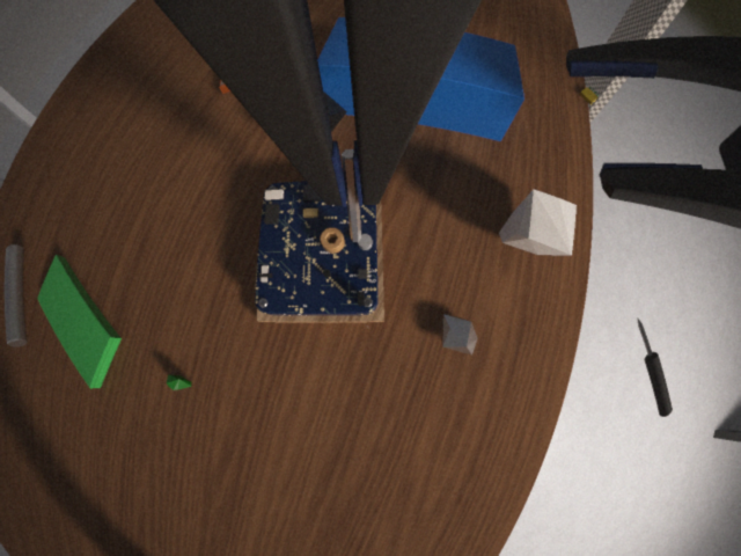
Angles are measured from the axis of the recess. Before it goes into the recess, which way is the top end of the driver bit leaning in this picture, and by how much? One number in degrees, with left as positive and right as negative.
-4°
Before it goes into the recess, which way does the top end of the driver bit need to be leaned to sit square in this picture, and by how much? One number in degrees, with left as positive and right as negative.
4°
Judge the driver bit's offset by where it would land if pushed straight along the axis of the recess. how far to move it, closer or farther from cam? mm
farther, 5 mm
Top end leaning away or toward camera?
away
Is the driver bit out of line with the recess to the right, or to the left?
right
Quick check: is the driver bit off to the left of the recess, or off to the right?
It's off to the right.
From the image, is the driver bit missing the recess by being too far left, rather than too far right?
No
